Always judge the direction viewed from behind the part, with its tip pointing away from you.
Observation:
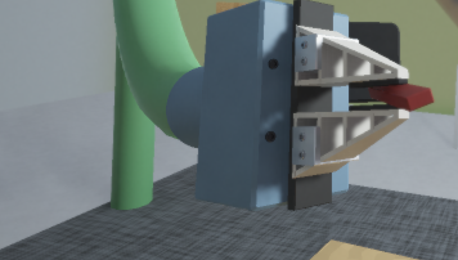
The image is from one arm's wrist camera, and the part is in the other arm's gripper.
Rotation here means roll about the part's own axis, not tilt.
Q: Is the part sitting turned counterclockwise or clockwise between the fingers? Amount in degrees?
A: clockwise, 19°
